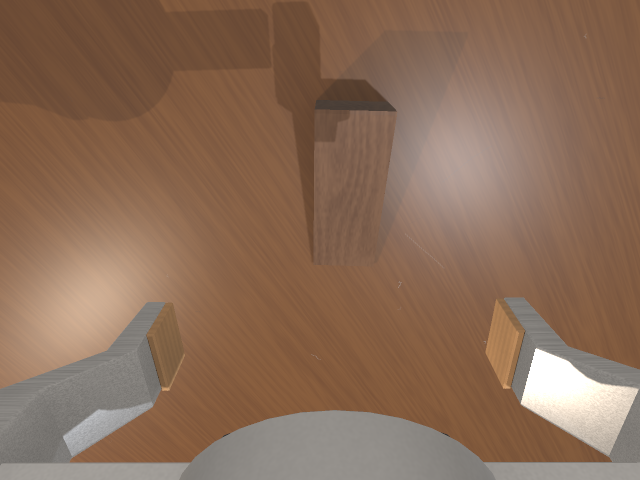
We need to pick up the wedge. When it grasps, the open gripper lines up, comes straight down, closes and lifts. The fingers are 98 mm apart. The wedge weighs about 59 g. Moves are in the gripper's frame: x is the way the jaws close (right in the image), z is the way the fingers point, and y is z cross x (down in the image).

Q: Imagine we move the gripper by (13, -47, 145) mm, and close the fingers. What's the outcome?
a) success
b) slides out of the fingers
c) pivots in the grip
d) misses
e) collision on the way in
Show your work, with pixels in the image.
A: Open fingertips: (267, 105) and (435, 101)
Their height above the table: 10 mm
Way in: clear.
The fingers overlap it by 26 mm from their tips.
Width at the pads: 43 mm
Once gripped, the pads press on it head-on.
Weight: about 59 g
Center of mass: (349, 172), 38 mm horizontally from the middle of where it's gripped
The pads can hold that.
Answer: a

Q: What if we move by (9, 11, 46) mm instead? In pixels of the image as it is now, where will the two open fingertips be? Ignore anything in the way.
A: (238, 280) and (467, 276)

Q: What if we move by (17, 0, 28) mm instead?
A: (248, 281) and (509, 277)

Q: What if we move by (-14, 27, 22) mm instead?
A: (175, 347) and (423, 345)

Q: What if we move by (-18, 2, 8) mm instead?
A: (137, 318) and (426, 314)

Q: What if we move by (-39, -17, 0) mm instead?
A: (41, 287) and (364, 282)

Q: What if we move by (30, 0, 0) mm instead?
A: (272, 328) and (586, 324)

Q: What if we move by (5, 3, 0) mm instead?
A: (196, 337) and (503, 334)
